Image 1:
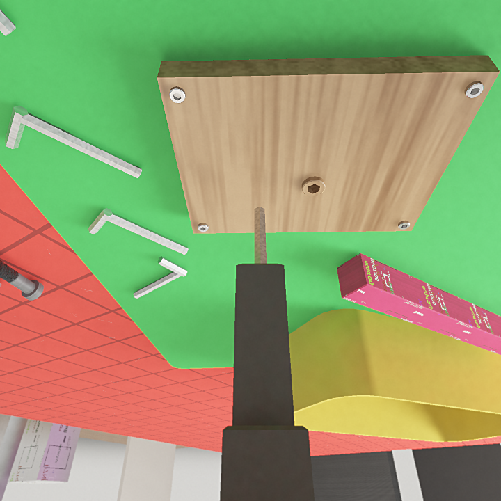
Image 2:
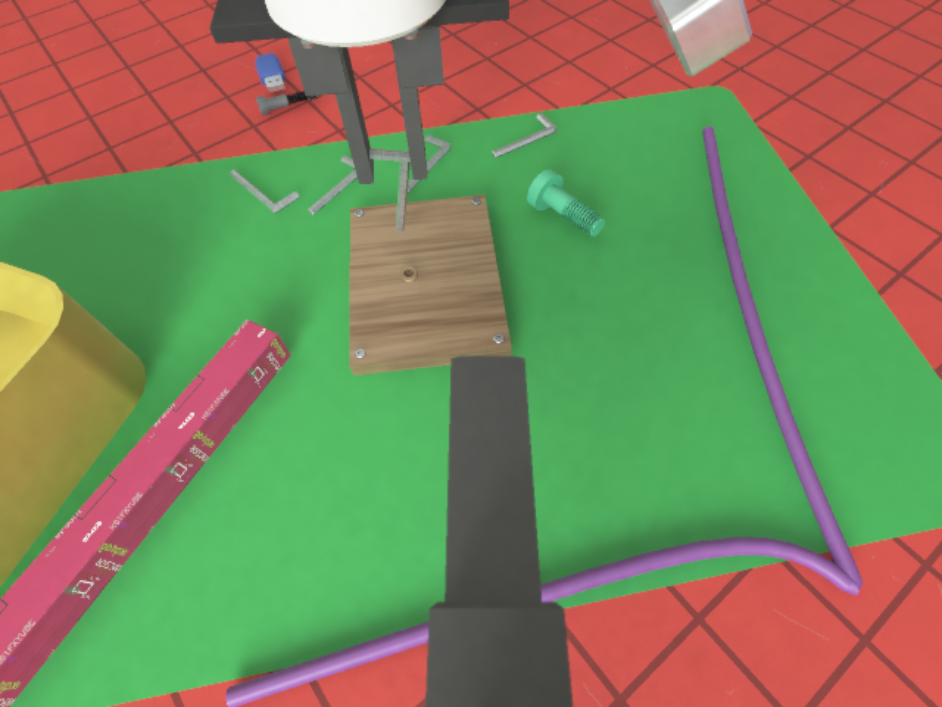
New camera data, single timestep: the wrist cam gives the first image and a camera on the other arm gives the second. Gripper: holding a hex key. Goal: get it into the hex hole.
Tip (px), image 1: (259, 210)
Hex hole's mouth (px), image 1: (313, 188)
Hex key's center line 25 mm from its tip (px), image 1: (260, 253)
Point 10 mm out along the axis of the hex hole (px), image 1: (316, 207)
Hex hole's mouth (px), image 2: (408, 273)
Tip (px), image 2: (399, 229)
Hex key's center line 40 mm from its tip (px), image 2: (404, 168)
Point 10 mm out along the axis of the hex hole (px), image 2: (406, 260)
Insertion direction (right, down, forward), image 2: [0.03, 0.51, 0.86]
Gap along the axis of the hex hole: 10 mm
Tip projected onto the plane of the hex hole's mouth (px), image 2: (402, 241)
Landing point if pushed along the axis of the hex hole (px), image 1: (259, 193)

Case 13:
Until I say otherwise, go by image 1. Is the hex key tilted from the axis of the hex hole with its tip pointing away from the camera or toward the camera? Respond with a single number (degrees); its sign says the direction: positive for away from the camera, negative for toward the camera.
+11

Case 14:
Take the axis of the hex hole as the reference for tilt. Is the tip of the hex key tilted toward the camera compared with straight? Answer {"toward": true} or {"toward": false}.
{"toward": false}

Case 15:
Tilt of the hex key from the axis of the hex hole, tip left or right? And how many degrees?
Left, 1°

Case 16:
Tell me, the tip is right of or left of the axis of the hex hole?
Left

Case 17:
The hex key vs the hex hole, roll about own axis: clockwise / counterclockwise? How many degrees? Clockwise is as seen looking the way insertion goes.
Unclear from this view: somewhere between 9° clockwise and 19° counterclockwise. A closer look or another angle would help.
